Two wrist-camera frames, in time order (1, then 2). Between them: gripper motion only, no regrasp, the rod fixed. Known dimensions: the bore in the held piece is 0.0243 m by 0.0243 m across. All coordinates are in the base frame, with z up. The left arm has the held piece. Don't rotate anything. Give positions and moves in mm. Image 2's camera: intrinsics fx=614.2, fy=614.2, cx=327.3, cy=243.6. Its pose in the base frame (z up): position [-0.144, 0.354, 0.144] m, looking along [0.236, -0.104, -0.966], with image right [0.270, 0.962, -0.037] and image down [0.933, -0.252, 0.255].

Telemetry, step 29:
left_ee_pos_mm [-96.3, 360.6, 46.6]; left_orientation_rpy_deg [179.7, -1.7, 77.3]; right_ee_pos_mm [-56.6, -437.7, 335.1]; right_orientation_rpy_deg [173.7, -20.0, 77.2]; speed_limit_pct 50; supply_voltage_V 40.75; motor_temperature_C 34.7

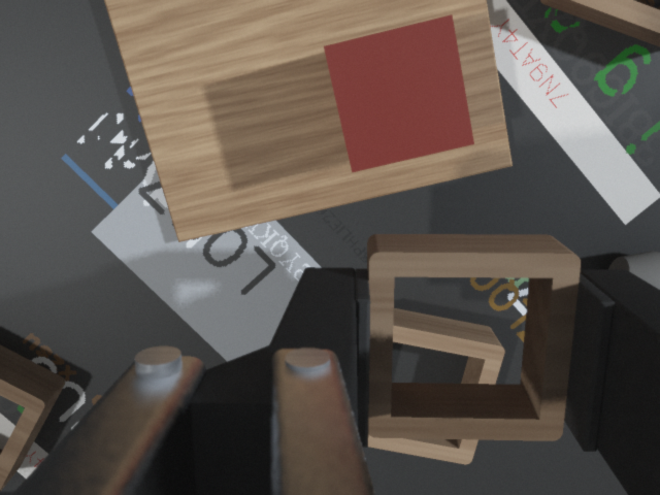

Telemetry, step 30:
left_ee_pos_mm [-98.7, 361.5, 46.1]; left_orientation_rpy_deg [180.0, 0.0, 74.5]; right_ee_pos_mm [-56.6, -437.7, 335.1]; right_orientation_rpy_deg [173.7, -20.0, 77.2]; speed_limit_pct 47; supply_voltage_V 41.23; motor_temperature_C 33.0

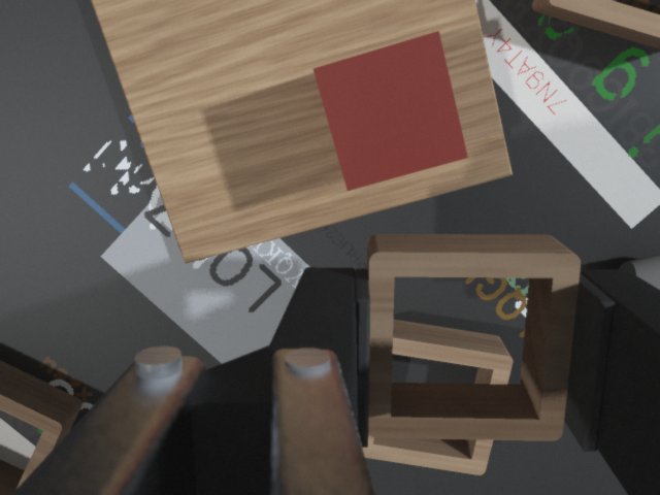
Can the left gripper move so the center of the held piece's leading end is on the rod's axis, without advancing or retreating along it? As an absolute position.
[-136.1, 359.9, 46.1]

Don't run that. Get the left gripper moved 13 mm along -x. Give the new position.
[-111.7, 361.5, 46.1]

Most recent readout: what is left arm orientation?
[180.0, 0.0, 74.5]
